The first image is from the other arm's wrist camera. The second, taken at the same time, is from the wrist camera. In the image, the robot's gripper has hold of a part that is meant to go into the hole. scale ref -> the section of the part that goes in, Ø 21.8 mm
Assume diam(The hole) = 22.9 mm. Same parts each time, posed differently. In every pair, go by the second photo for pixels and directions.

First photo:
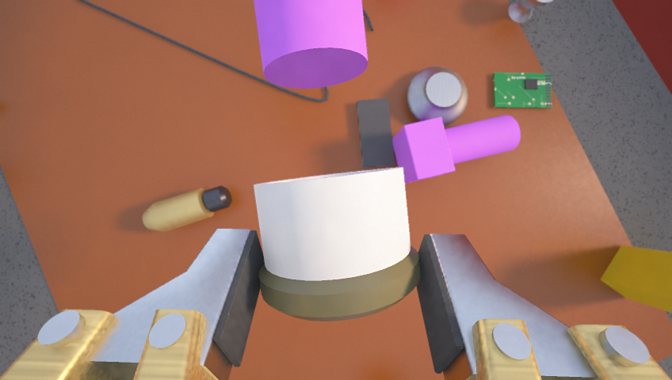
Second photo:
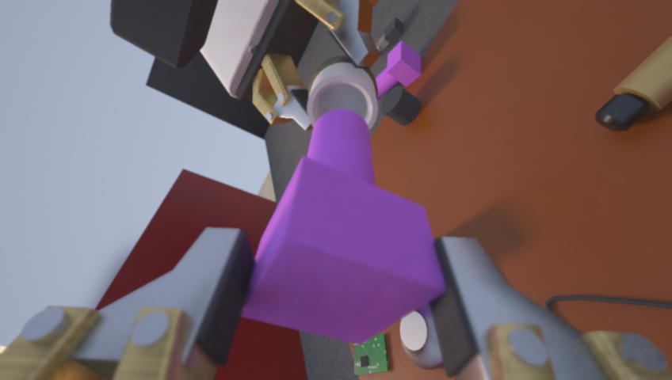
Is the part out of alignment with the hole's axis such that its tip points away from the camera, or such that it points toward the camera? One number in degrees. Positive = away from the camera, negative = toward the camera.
0.0
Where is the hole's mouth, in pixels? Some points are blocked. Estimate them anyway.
x=342, y=111
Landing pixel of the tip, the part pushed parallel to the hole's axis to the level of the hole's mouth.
x=342, y=111

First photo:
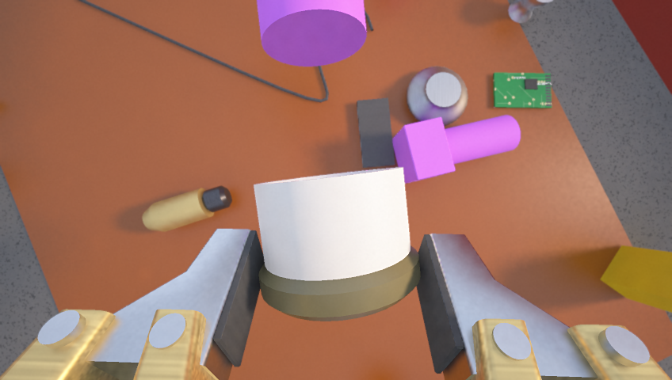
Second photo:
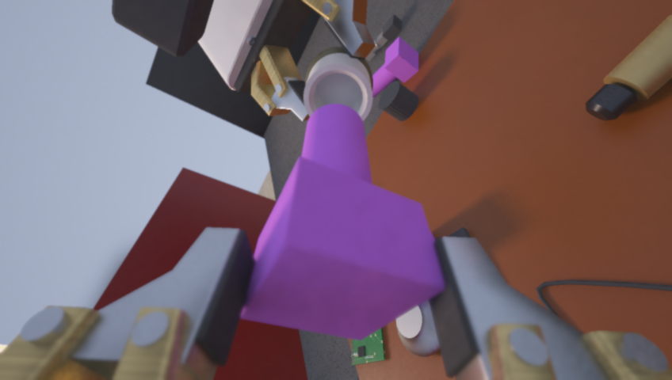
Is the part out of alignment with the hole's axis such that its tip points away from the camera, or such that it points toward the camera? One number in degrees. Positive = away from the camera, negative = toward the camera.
-2.0
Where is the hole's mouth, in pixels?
x=337, y=100
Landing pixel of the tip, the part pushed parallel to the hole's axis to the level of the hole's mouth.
x=337, y=101

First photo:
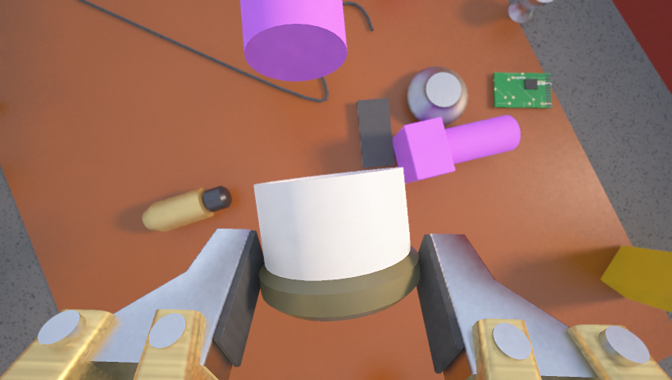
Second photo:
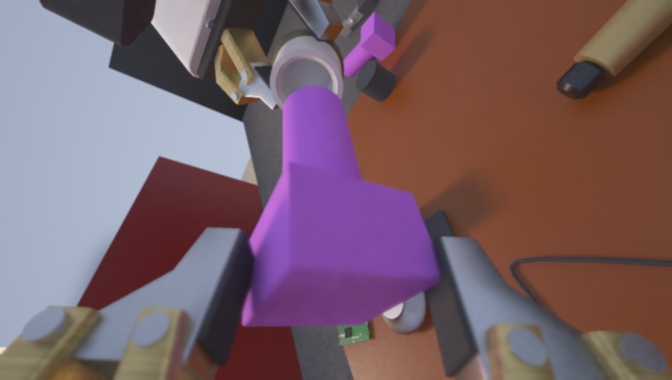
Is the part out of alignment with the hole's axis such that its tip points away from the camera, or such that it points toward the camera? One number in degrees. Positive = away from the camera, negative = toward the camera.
-4.5
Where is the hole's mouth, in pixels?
x=306, y=87
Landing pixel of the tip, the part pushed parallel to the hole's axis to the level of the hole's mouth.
x=315, y=83

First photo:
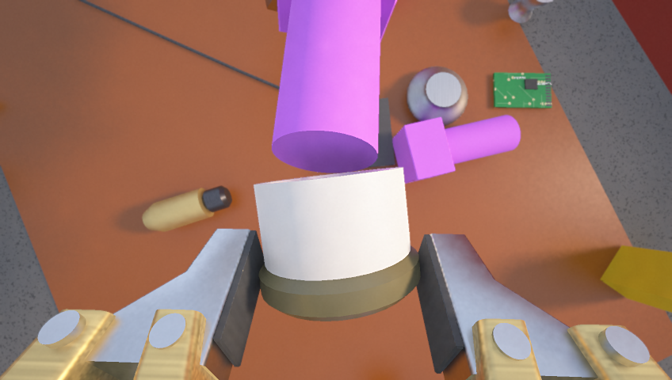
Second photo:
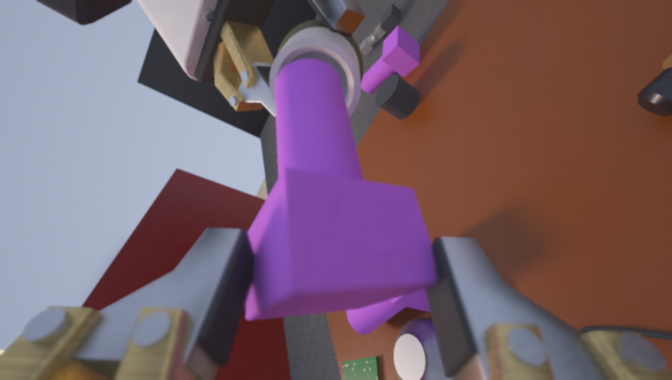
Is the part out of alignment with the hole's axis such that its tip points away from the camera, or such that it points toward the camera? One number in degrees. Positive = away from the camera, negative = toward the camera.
-15.5
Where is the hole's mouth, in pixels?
x=315, y=88
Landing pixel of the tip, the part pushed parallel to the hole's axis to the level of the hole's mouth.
x=310, y=84
